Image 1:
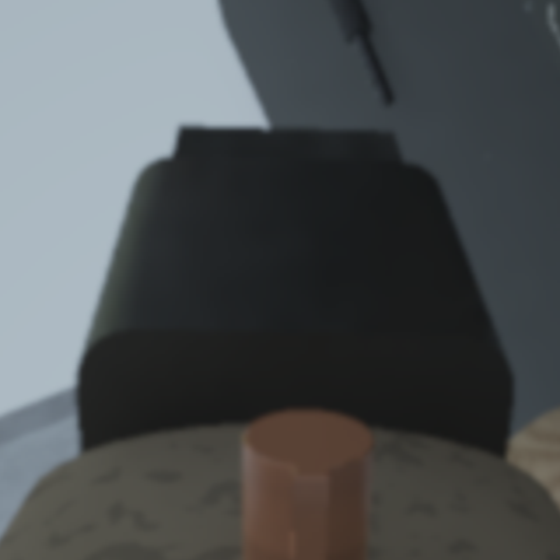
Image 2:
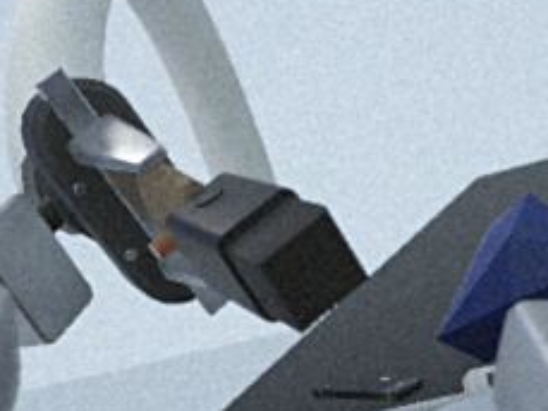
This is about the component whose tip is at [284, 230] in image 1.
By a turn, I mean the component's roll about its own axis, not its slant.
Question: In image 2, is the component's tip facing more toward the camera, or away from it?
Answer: toward
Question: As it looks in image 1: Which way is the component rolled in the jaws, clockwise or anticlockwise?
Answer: anticlockwise
